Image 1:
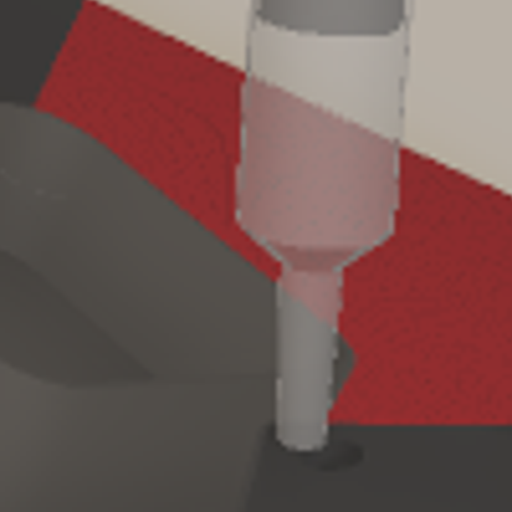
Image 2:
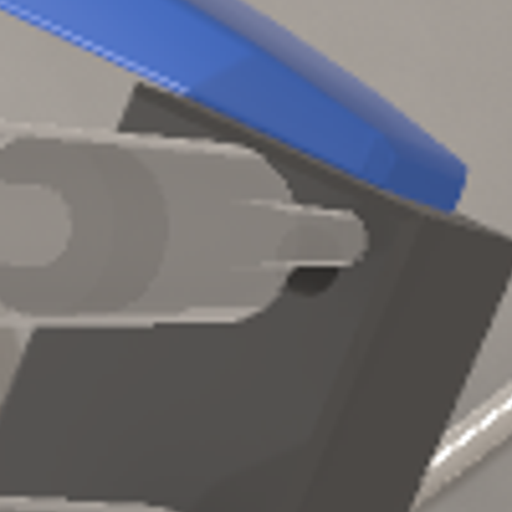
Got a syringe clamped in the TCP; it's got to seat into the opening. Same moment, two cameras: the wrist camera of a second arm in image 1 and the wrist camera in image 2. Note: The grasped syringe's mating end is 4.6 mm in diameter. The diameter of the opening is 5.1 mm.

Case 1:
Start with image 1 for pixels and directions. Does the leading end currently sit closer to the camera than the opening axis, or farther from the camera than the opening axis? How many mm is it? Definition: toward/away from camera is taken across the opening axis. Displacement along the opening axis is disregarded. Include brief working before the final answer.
Image 1: leading end at (300, 439), opening at (330, 454)
Image 2: leading end at (342, 238), opening at (307, 260)
Let g be the gap along the axis, d the offset away from image 1's camera, and s the offset to the right in image 1
s ≈ -2.2 mm
In image 1 it looks 1.2 mm out along the axis: 0.9 g + 0.44 d = 1.2
In image 2 it looks -2.0 mm out along the axis: 0.47 g - 0.88 d + 0.07 s = -2.0
Solving: g = 0.2 mm, d = 2.2 mm
=> Farther, 2.2 mm
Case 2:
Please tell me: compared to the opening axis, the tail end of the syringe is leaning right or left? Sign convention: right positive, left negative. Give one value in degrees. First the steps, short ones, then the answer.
Leading end at (300, 439)
30 mm back along its center line: (327, 48)
If it were straight, that would be at (287, 49)
The difference has a component of 40.4 px right
At about 14.31 px/mm, that's 40.4 / 14.31 = 2.8 mm
Its tail end leans asin(2.8 / 30) = 5° that way, so its leading end points left
=> 5
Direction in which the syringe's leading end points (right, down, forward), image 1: [-0.09, 0.99, 0.14]
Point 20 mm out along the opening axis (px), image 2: (162, 225)
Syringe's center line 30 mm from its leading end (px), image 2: (111, 228)
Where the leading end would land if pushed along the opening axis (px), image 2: (344, 238)
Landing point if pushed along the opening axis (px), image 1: (301, 442)
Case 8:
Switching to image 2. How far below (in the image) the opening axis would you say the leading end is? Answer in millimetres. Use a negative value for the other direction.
-2.0
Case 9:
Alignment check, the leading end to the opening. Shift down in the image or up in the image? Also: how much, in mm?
Down, 2.0 mm
